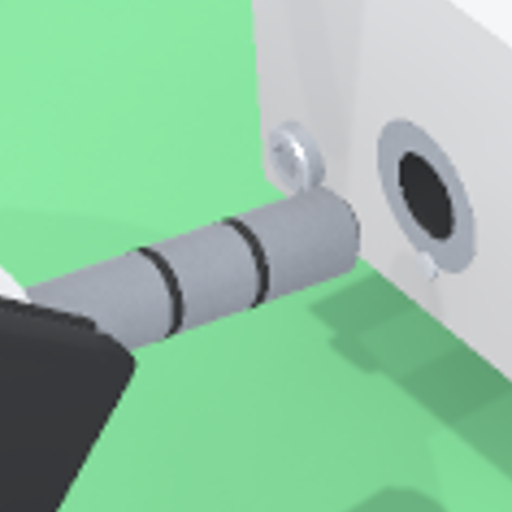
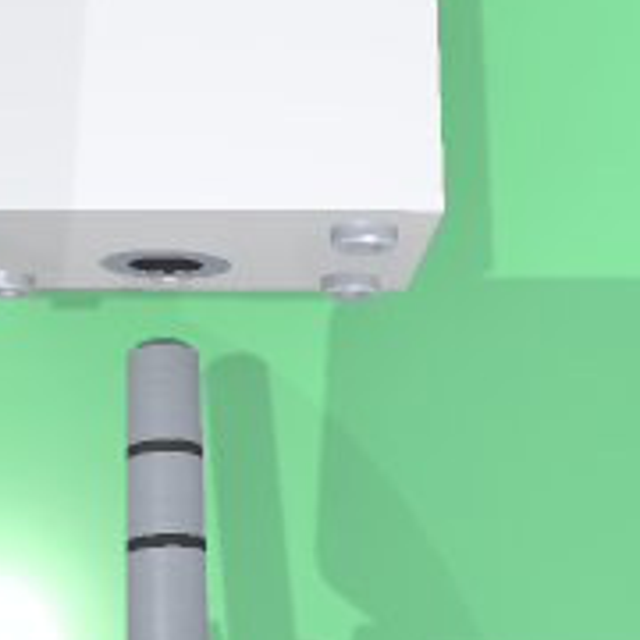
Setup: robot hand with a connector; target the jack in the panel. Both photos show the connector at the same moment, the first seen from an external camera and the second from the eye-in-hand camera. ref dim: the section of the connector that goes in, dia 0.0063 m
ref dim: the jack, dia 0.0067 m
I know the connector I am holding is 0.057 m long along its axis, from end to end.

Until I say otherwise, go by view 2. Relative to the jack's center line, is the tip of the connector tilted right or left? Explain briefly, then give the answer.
Tip at [162, 346]
20 mm back along its center line: [166, 586]
If it were straight, that would be at [155, 590]
The difference has a component of 10.9 px right
At about 12.44 px/mm, that's 10.9 / 12.44 = 0.9 mm
Its tail end leans asin(0.9 / 20) = 3° that way, so its tip points left
So: Left

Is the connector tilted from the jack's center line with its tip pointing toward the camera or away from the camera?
Away

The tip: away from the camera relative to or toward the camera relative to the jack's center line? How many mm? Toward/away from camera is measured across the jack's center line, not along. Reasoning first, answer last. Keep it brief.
View 2: tip at [162, 346], jack at [165, 264]
View 1: tip at [340, 227], jack at [426, 196]
Let g be the gap along the axis, d the offset away from view 2's camera, and s the offset to the right in view 2
s ≈ -0.1 mm
In view 2 it looks 7.0 mm out along the axis: 0.98 g + 0.22 d = 7.0
In view 1 it looks -0.7 mm across the axis (down is positive): 0.66 d + 0.75 s = -0.7
Solving: g = 7.4 mm, d = -0.9 mm
So: Toward, 0.9 mm
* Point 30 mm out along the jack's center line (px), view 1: [73, 368]
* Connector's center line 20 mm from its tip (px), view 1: [113, 307]
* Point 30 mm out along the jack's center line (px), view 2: [155, 623]
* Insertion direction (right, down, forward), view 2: [0.01, -0.96, 0.28]
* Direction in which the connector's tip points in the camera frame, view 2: [-0.04, -0.89, 0.46]
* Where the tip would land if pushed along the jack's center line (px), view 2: [164, 262]
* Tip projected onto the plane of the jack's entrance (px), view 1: [426, 186]
